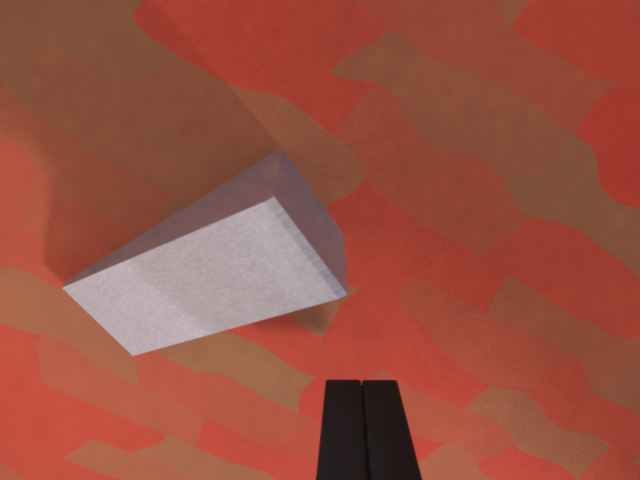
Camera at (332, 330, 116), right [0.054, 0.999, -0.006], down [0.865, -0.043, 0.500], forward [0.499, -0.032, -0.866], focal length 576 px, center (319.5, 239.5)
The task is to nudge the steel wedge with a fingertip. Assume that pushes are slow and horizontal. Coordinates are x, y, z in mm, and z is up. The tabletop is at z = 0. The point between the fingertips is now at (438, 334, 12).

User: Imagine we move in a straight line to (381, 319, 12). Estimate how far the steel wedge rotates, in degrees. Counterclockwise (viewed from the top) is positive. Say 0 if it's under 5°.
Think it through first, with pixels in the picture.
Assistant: The push goes from (360, 401) to (278, 198).
In the picture, it goes mostly up.
The center of mass is at (224, 260). Projected to the push's height, it's at (221, 270).
The push's line passes right of the center of mass.
Pushing up, right of the center of mass, turns it counterclockwise.
Answer: 43
